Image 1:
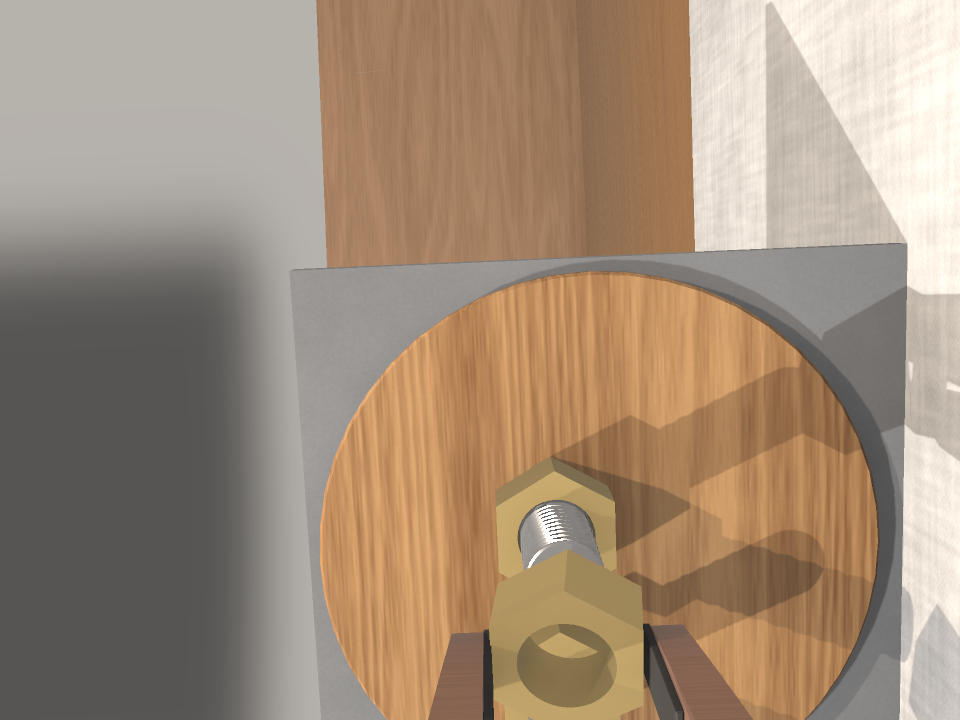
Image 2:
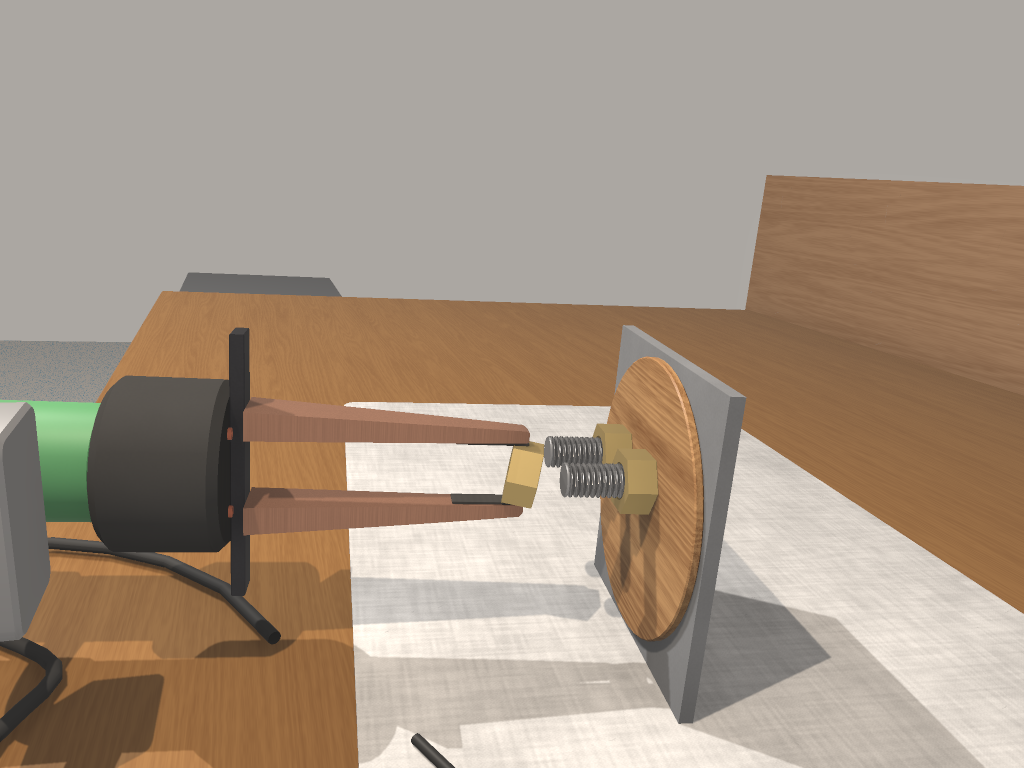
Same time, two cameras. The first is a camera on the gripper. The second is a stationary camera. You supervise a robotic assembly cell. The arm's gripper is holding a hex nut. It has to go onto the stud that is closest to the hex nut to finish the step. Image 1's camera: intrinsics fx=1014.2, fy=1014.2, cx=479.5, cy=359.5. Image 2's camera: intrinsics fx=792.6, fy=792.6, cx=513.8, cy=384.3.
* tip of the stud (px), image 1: (565, 580)
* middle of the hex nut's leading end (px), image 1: (570, 619)
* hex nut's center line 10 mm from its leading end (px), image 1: (567, 653)
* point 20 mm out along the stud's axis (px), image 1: (574, 621)
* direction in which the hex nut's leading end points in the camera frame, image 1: [0.13, -0.35, 0.93]
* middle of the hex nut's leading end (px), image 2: (537, 476)
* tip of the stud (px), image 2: (563, 479)
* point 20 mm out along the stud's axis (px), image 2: (519, 479)
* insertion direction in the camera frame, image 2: [0.98, 0.04, 0.17]
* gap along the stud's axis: 11 mm
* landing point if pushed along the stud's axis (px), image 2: (561, 476)
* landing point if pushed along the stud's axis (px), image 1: (565, 596)
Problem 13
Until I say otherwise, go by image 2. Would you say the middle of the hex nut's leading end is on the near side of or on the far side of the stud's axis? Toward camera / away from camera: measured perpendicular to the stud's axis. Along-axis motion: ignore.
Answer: far side
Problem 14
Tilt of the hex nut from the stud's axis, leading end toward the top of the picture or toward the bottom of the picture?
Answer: down
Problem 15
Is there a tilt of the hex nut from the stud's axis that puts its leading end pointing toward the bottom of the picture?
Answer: yes
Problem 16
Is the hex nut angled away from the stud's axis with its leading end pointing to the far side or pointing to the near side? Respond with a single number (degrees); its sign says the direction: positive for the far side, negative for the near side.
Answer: -8
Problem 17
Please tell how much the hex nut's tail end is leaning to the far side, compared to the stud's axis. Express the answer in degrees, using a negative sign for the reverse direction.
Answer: 8
